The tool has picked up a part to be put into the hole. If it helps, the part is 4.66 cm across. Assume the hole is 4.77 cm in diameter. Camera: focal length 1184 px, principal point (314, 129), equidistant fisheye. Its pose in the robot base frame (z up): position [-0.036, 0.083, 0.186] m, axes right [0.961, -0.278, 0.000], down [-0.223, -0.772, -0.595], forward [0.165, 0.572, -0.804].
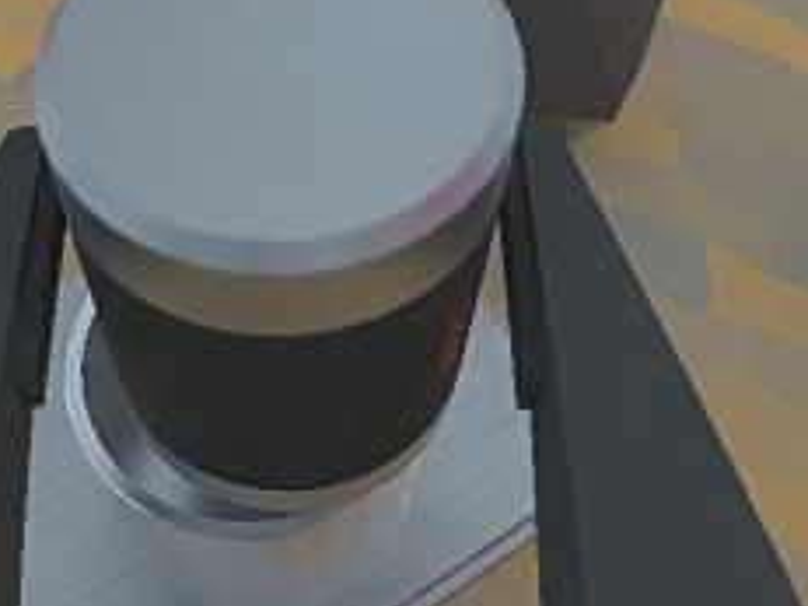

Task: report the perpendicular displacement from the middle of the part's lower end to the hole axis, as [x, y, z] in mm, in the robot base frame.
[-5.5, 2.1, 0.0]
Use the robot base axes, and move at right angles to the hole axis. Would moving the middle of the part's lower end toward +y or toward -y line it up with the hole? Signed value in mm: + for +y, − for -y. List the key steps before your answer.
Move to the right ≈ -5.8 mm, along [0.98, -0.19, 0.00]
Move away from the viewer ≈ 1.0 mm, along [0.19, 0.98, 0.00]
y: -5.8 × -0.19 + 1.0 × 0.98 = 2.1 mm
Final answer: 2.1
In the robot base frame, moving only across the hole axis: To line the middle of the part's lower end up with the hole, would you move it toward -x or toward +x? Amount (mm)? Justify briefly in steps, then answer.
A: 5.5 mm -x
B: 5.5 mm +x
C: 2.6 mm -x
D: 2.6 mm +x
Move to the right ≈ -5.8 mm, along [0.98, -0.19, 0.00]
Move away from the viewer ≈ 1.0 mm, along [0.19, 0.98, 0.00]
x: -5.8 × 0.98 + 1.0 × 0.19 = -5.5 mm
Final answer: A
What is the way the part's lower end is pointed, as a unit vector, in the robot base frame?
[0.00, 0.00, -1.00]
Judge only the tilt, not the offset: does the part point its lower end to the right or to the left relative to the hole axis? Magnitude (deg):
0°
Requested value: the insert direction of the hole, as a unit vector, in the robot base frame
[0.00, 0.00, -1.00]
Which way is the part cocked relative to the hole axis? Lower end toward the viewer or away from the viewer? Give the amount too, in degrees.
0°
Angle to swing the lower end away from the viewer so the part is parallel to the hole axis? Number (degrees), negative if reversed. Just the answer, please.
0
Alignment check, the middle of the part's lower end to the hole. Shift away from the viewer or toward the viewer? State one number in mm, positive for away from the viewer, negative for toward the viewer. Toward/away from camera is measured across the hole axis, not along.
1.0
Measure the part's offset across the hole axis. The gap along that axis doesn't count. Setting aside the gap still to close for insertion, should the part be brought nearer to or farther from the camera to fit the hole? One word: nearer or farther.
farther
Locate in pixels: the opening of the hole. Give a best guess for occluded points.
(247, 361)
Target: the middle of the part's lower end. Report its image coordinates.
(289, 356)
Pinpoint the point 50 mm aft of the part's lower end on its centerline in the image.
(280, 144)
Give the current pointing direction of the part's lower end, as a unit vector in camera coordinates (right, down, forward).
[0.00, 0.60, 0.80]
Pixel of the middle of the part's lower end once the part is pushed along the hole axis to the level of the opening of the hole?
(289, 364)
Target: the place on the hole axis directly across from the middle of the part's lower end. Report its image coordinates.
(247, 353)
